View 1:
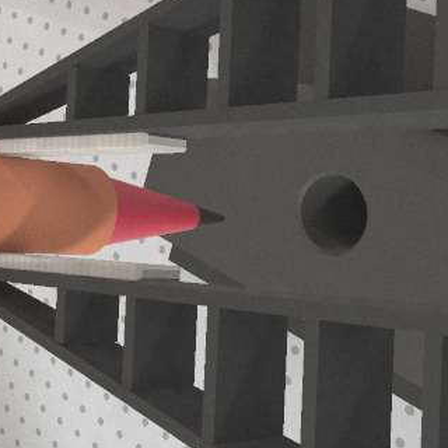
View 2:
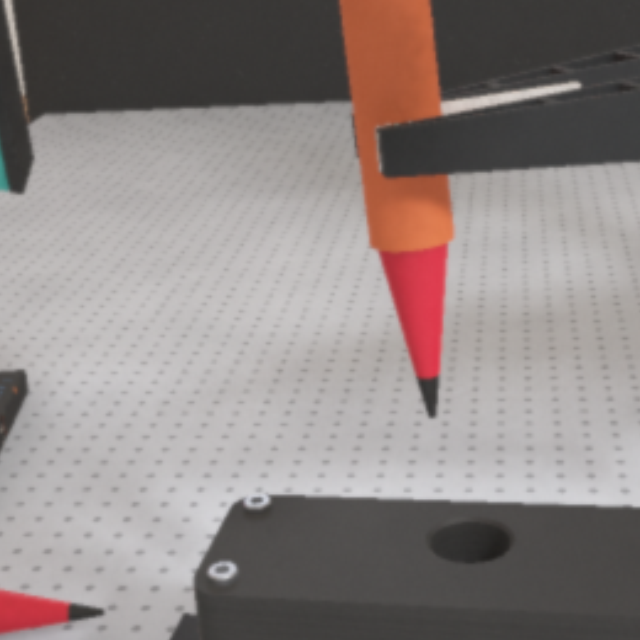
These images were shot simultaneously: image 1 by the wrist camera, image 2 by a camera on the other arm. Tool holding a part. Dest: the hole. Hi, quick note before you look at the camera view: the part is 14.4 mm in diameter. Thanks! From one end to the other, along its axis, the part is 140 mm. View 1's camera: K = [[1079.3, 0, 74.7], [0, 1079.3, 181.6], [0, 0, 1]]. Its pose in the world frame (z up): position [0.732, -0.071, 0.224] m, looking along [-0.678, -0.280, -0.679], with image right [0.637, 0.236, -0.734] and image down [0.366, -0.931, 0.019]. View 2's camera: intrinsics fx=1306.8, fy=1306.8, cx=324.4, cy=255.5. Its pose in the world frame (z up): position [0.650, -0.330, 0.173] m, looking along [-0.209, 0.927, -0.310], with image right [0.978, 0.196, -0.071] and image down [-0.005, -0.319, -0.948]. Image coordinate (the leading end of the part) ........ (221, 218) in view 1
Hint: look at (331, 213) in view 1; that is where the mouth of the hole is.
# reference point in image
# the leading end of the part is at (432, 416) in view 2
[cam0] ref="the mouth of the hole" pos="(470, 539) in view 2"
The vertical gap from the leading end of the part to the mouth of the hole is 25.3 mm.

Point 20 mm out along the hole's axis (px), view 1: (266, 217)
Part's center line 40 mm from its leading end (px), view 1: (46, 207)
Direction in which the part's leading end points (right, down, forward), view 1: [0.76, 0.07, 0.65]
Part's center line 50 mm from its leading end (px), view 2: (399, 133)
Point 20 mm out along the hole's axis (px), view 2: (465, 439)
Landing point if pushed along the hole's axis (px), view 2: (438, 544)
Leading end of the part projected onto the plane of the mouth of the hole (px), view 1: (305, 213)

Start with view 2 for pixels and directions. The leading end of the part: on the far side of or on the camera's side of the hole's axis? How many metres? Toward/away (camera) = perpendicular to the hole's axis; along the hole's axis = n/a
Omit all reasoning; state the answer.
Camera's side, 0.002 m

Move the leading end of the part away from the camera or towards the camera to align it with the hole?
Away

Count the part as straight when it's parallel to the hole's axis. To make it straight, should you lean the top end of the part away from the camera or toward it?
toward

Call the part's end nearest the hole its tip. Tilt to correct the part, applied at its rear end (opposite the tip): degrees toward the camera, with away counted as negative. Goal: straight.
4°

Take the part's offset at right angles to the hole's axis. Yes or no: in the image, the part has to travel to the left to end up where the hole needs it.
No

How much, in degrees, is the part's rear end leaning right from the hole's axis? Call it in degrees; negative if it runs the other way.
-4

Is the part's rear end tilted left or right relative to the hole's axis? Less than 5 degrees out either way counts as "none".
none
